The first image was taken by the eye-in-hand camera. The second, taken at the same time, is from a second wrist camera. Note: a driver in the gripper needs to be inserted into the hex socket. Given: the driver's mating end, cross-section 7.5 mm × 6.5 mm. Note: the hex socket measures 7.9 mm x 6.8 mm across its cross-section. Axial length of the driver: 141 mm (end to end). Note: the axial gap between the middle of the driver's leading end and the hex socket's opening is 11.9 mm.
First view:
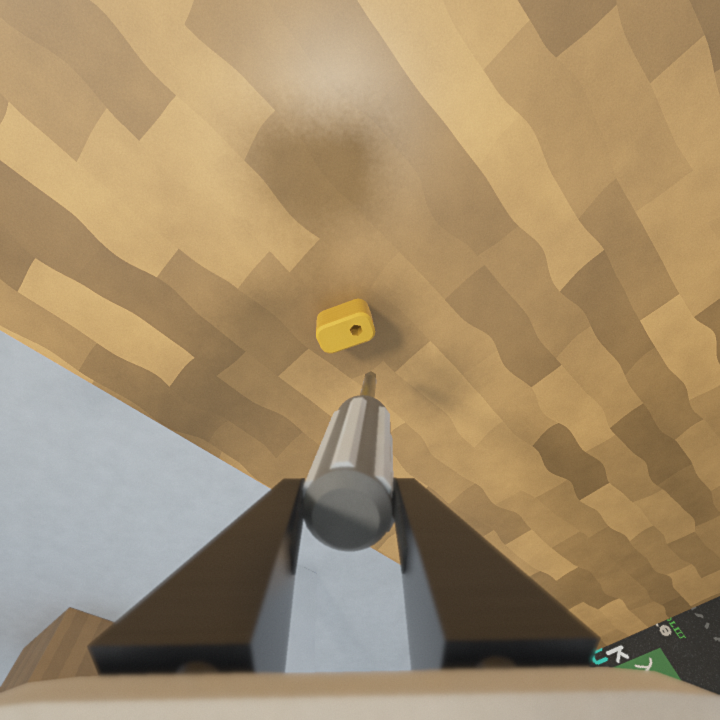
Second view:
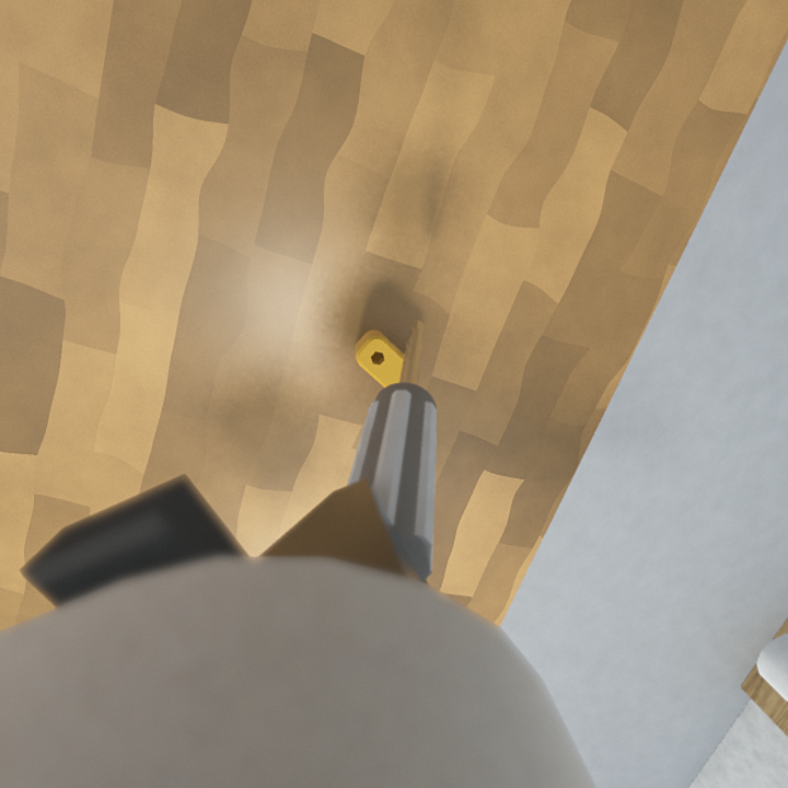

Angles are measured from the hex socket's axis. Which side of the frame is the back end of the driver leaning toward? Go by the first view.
Left

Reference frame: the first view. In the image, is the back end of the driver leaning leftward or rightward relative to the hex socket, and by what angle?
Leftward, 5°

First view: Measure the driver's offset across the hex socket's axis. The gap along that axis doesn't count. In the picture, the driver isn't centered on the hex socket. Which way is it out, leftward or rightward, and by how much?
Rightward, 4.1 mm

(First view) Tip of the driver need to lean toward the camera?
Yes

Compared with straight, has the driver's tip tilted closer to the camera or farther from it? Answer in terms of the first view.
Farther from the camera.

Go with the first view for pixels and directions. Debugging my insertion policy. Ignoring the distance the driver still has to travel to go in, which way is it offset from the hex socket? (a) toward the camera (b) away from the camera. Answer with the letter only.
b

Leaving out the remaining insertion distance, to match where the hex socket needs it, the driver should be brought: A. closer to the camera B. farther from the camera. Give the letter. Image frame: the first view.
A

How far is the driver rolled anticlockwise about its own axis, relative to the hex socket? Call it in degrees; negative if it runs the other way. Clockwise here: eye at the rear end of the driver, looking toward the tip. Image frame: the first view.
-21

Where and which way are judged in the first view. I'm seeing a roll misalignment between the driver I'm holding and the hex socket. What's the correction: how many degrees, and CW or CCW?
21° CCW

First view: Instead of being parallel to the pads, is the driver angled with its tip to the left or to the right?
Right
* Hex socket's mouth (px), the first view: (356, 330)
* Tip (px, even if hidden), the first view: (370, 376)
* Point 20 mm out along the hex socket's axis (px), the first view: (358, 346)
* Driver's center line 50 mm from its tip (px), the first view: (366, 402)
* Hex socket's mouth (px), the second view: (377, 358)
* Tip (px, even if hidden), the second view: (417, 326)
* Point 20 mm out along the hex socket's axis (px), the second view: (381, 366)
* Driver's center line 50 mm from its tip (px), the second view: (410, 374)
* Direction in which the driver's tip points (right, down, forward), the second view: [0.11, -0.53, 0.84]
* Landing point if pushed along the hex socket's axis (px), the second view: (413, 323)
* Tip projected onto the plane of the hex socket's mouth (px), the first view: (368, 366)
